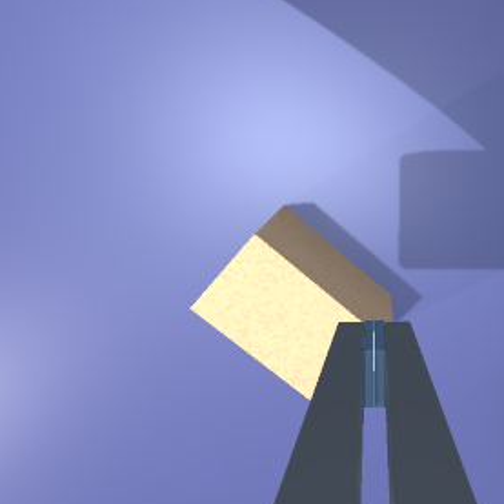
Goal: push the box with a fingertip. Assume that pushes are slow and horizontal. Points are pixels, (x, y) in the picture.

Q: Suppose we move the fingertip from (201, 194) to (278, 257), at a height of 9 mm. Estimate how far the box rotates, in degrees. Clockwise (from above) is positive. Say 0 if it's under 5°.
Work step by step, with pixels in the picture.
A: In the picture, it goes mostly right.
The center of mass is at (305, 300). Projected to the push's height, it's at (311, 283).
The push's line passes through the center of mass.
Pushing right, through the center of mass, slides it with almost no turn.
Answer: 0
